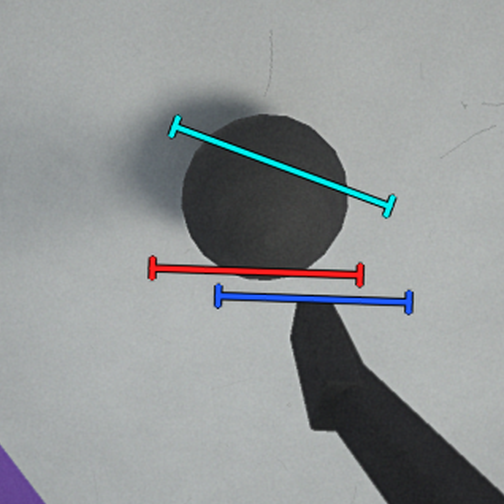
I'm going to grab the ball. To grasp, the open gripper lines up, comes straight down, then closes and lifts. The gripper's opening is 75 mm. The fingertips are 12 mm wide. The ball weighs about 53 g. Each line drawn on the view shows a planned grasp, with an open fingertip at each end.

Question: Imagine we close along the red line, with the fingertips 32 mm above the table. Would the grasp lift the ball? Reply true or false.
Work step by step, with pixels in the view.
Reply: Open fingertips: [152, 268] and [360, 275]
Way in: clear.
The fingers overlap it by 13 mm from their tips.
They only catch its edge, so the first finger pushes it aside.
Answer: false
